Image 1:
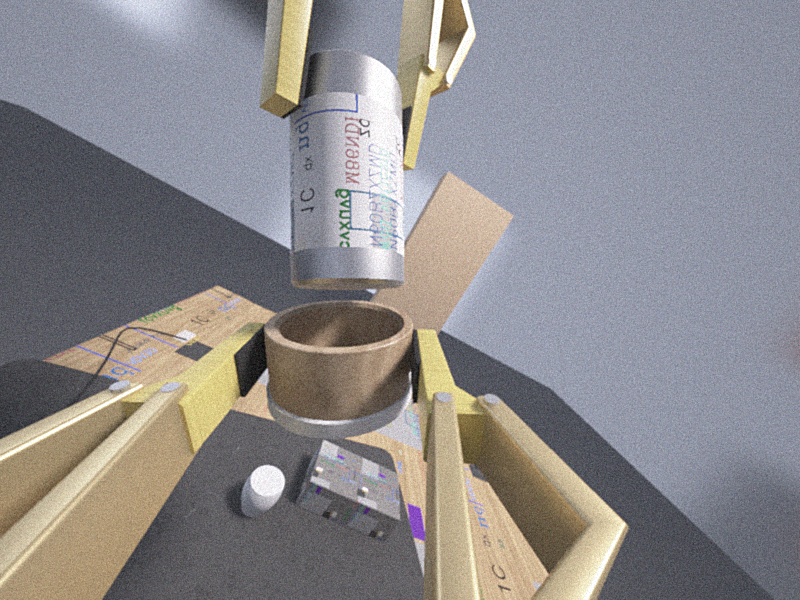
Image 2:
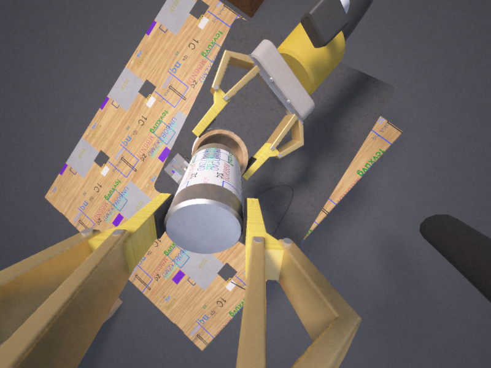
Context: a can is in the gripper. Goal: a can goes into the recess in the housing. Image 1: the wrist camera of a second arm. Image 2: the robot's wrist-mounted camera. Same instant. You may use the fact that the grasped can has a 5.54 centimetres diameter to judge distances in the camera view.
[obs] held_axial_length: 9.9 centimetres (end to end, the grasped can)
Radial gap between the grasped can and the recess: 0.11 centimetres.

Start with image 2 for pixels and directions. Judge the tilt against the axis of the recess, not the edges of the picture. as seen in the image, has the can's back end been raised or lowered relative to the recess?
it's been lowered.
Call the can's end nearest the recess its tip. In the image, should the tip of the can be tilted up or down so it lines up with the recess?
down
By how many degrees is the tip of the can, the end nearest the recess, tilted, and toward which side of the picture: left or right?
10° to the right
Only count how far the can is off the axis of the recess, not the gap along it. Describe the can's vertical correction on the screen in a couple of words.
Move it up
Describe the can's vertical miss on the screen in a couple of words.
Too far down
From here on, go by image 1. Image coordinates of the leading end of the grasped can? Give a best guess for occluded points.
(349, 287)
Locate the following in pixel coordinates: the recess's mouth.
(342, 320)
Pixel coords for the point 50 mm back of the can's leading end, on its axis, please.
(348, 188)
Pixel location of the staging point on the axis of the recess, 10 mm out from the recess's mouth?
(341, 300)
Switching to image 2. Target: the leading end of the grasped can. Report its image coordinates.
(216, 165)
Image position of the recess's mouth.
(221, 159)
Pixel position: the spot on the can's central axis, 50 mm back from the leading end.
(211, 190)
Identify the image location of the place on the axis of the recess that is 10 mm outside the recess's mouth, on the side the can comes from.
(221, 160)
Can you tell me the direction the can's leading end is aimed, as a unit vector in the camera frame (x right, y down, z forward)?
[-0.05, -0.56, 0.83]
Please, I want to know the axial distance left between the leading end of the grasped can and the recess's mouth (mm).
15 mm
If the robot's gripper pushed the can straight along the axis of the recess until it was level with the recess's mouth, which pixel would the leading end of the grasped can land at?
(215, 162)
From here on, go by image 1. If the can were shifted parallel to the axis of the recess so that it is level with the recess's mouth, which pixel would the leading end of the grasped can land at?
(349, 314)
